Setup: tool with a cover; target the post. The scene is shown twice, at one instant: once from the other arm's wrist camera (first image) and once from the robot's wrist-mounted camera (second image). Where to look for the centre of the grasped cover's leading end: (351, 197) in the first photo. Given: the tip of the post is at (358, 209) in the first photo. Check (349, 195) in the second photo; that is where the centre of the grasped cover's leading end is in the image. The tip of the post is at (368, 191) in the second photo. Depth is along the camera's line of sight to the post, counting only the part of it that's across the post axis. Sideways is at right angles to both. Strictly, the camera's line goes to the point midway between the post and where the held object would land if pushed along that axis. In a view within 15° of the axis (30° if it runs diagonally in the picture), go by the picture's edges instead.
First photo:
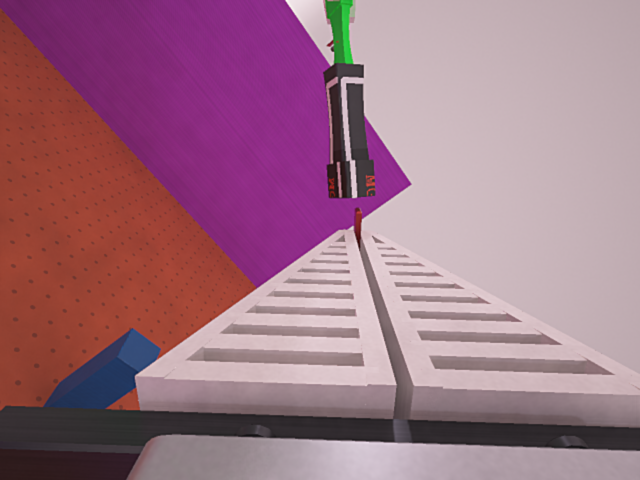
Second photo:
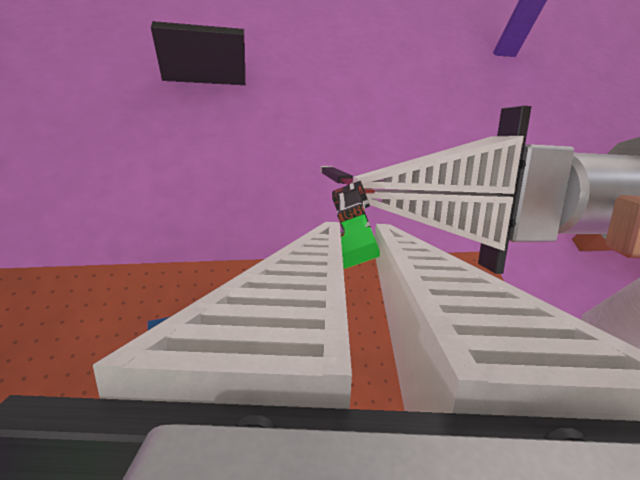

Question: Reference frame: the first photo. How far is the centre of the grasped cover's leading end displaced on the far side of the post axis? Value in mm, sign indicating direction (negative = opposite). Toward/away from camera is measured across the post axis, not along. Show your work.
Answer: The first photo: leading end at (351, 197), post at (358, 209)
The second photo: leading end at (349, 195), post at (368, 191)
Let g be the gap along the axis, d the offset away from the first photo's camera, and s the offset to the right in the first photo
s ≈ -2.6 mm
In the first photo it looks 4.3 mm out along the axis: 0.97 g + 0.23 d = 4.3
In the second photo it looks -7.7 mm out along the axis: 0.29 g - 0.89 d - 0.34 s = -7.7
Solving: g = 2.0 mm, d = 10.3 mm
Answer: 10.3
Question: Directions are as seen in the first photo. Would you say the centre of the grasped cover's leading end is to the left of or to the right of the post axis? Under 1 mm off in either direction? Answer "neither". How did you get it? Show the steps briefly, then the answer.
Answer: Leading end at (351, 197), post at (358, 209)
Gap along the axis ≈ 2.0 mm
Pushed straight on, it lands at (351, 202)
Its miss has a component of 7.6 px left
Scale that way ≈ 2.9 px/mm
Offset = 7.6 / 2.9 = 2.6 mm
Answer: left
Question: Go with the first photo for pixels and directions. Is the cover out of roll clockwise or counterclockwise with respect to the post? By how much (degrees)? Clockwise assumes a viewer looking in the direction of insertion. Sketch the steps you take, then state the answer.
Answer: Across its leading end, its midline runs from (337, 198) to (365, 195)
Matched to the post, that would run from (335, 198) to (367, 196)
So it's rolled about 23° counterclockwise
Answer: counterclockwise, 23 degrees
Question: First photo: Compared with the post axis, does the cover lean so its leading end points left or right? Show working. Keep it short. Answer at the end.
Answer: Leading end at (351, 197)
50 mm back along its center line: (341, 49)
If it were straight, that would be at (358, 42)
The difference has a component of 17.4 px left
At about 3.04 px/mm, that's 17.4 / 3.04 = 5.7 mm
Its tail end leans asin(5.7 / 50) = 7° that way, so its leading end points right
Answer: right
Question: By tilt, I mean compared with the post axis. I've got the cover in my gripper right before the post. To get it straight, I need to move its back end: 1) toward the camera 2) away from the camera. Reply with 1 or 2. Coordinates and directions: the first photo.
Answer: 1
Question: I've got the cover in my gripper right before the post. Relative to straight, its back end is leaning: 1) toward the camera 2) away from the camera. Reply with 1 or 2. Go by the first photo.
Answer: 2
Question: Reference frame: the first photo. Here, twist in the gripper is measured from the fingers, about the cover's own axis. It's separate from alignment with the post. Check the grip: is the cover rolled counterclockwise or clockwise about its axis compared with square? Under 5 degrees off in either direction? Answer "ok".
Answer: counterclockwise
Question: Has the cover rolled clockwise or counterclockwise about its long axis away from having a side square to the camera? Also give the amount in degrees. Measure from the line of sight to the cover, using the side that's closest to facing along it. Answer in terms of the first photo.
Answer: counterclockwise, 27 degrees
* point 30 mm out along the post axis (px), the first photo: (363, 114)
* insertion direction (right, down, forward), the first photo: [-0.03, 0.96, 0.29]
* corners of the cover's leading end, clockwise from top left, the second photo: (331, 191), (360, 179), (368, 200), (339, 210)
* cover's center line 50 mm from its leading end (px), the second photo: (354, 226)
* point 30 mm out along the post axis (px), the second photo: (386, 201)
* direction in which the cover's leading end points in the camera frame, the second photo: [0.02, -0.34, 0.94]
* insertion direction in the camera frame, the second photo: [-0.15, -0.24, 0.96]
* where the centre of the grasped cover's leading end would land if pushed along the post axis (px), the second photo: (349, 195)
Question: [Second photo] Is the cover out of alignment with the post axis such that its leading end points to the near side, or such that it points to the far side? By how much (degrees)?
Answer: far side, 6 degrees
